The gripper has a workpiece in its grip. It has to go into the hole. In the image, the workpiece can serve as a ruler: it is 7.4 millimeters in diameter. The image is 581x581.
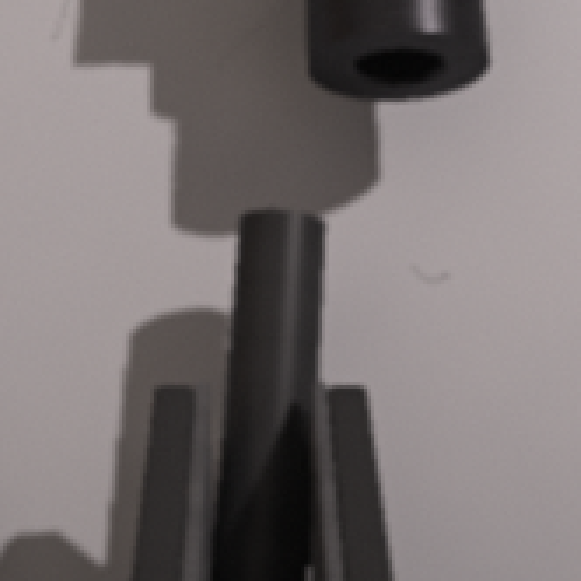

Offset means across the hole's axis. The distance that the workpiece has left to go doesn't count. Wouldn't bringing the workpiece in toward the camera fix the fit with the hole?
Yes
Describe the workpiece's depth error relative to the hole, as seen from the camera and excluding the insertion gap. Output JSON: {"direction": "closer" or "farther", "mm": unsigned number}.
{"direction": "farther", "mm": 1}
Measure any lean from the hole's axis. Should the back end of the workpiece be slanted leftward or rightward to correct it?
It should be slanted rightward.
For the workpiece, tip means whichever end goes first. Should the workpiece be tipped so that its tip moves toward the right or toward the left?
Its tip should move toward the left.
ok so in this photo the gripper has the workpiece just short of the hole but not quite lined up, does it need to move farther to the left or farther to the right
farther to the right
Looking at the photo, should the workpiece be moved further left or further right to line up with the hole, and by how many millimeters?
Further right, 10 mm
